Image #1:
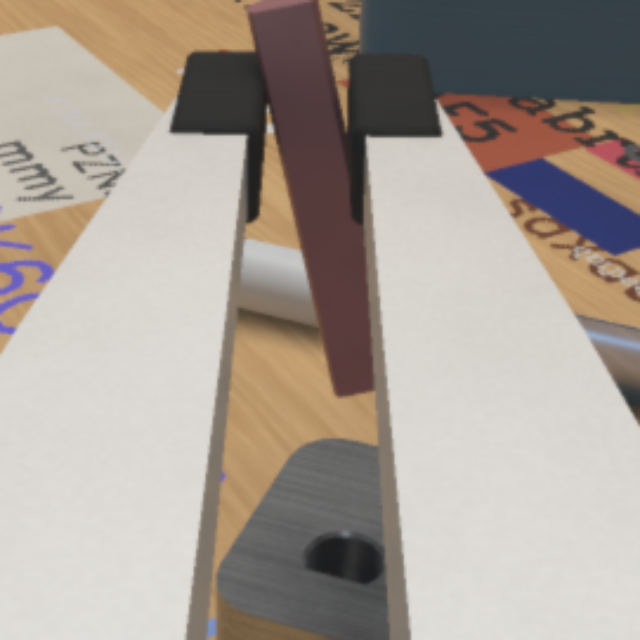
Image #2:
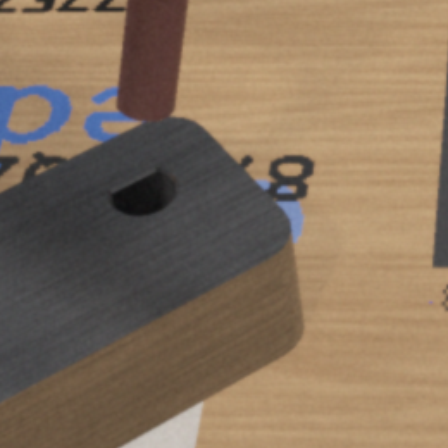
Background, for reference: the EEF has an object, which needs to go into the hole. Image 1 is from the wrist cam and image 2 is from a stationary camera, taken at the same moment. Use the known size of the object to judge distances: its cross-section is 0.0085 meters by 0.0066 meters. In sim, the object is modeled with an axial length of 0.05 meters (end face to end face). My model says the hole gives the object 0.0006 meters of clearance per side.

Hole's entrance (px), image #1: (344, 558)
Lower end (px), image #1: (366, 384)
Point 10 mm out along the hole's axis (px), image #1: (346, 492)
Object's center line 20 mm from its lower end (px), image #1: (333, 236)
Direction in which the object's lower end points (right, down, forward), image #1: [0.20, 0.95, 0.24]
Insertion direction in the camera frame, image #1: [-0.02, 0.94, 0.35]
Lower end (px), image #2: (145, 104)
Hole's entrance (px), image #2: (143, 190)
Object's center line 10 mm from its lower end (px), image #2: (151, 45)
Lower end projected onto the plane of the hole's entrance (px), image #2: (165, 215)
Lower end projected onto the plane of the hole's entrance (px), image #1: (361, 526)

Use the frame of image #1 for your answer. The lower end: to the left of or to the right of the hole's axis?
Right

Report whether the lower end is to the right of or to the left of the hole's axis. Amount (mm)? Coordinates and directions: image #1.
Right, 2.0 mm

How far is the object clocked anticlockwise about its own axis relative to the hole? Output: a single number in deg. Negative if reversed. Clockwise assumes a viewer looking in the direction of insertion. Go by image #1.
+21

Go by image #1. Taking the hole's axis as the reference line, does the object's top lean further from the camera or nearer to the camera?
Further

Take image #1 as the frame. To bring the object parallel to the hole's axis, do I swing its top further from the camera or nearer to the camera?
Nearer

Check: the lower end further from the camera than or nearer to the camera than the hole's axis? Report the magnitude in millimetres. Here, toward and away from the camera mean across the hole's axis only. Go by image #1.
Further, 6.2 mm

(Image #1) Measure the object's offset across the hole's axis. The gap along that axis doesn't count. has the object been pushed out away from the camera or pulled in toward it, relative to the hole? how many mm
pushed out away from the camera, 6.2 mm

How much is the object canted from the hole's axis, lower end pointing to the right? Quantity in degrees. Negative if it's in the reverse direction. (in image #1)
+13
